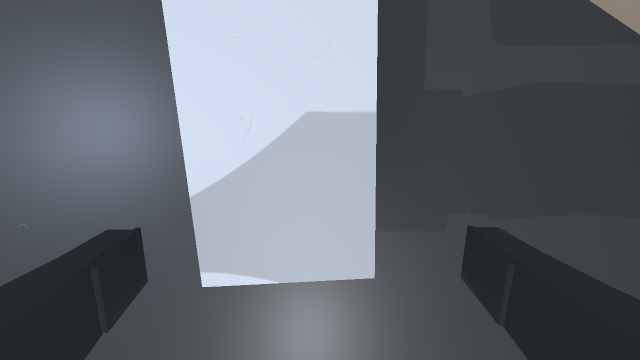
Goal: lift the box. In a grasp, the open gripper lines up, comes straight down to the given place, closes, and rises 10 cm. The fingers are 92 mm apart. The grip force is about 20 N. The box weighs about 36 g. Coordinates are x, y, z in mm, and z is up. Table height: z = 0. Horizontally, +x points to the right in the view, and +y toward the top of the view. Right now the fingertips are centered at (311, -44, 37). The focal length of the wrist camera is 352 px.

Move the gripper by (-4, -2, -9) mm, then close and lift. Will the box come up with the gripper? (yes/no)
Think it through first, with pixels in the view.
Open fingertips: (145, 245) and (438, 243)
Their height above the table: 28 mm
Way in: clear.
The fingers overlap it by 8 mm from their tips.
Width at the pads: 52 mm
Once gripped, the pads press on it head-on.
Weight: about 36 g
Center of mass: (284, 143), 31 mm horizontally from the middle of where it's gripped
The pads can hold that.
Answer: yes

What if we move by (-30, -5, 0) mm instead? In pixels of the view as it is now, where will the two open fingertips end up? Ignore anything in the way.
(39, 272) and (361, 268)
